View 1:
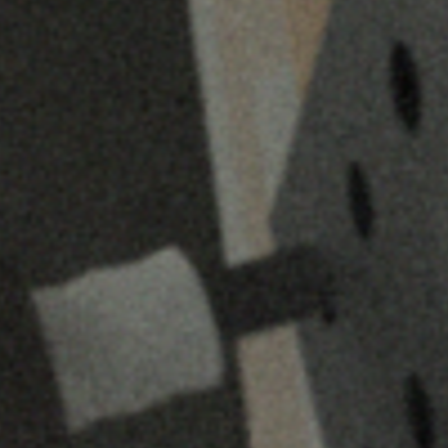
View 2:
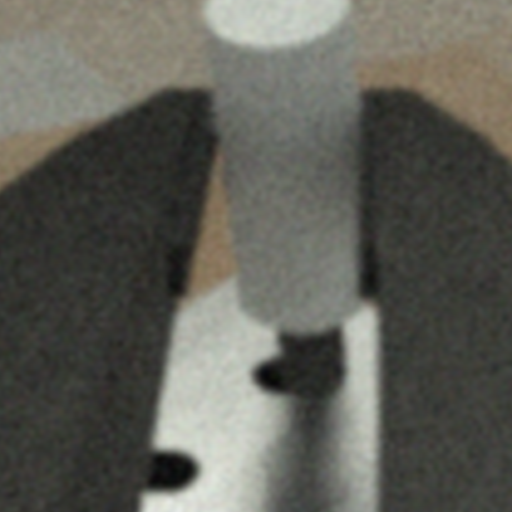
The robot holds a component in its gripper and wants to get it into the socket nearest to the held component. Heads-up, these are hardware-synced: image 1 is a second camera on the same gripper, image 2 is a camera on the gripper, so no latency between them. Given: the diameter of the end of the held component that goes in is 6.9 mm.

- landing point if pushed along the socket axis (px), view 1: x=329, y=273
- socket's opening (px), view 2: x=285, y=375
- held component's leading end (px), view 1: x=318, y=275

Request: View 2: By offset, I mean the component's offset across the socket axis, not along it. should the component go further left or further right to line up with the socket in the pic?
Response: further left

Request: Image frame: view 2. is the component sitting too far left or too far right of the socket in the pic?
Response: too far right
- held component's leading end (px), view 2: x=315, y=376
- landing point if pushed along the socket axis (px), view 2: x=315, y=385

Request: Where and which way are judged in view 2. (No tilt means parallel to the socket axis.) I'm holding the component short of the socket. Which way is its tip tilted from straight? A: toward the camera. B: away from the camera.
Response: B
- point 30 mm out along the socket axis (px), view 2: x=279, y=121

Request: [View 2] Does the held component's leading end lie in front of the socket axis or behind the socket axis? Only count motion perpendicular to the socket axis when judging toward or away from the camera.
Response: in front
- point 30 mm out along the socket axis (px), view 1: x=14, y=342
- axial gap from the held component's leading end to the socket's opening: 1.1 mm

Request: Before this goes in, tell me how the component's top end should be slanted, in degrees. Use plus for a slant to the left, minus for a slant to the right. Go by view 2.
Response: -4°

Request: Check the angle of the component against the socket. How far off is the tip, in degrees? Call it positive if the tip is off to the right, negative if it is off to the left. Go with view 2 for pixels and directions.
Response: +4°
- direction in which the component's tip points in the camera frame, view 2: [0.05, 0.83, 0.55]
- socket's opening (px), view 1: x=324, y=291
